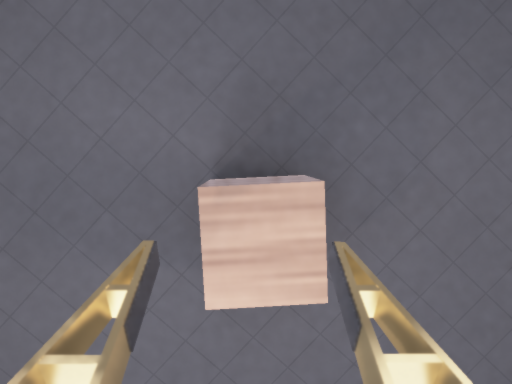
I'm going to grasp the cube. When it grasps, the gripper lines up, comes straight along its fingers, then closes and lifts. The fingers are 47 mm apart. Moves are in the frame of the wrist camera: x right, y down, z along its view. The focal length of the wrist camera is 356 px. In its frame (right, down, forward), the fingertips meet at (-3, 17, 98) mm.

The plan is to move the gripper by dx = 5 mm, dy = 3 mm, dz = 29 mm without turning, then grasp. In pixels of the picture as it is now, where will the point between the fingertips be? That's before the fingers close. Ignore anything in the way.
(260, 248)

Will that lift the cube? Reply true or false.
true
